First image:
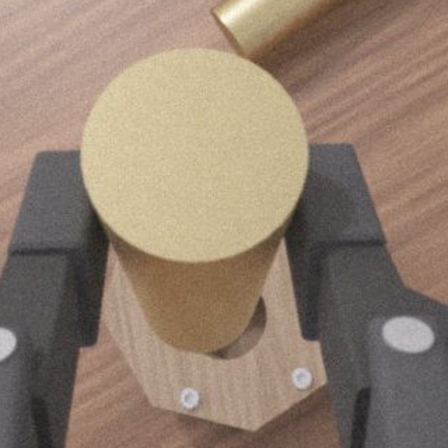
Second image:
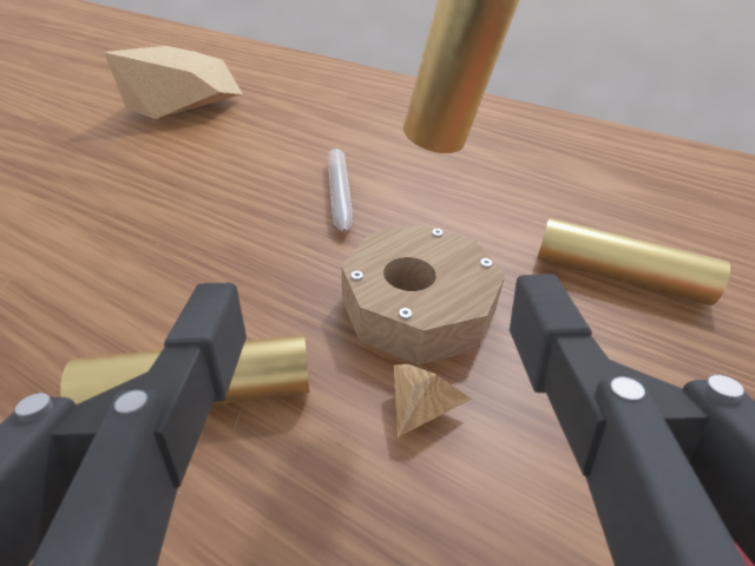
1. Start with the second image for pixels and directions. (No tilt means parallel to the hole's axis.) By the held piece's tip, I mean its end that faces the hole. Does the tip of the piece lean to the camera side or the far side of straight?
It leans to the far side, by 5°.
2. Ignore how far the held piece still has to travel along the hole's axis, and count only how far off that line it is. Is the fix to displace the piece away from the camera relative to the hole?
Yes
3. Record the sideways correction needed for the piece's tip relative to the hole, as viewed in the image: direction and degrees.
Right, 10°
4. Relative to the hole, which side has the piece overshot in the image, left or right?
Right
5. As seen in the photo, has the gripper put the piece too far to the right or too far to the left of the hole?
It has put it too far to the right.
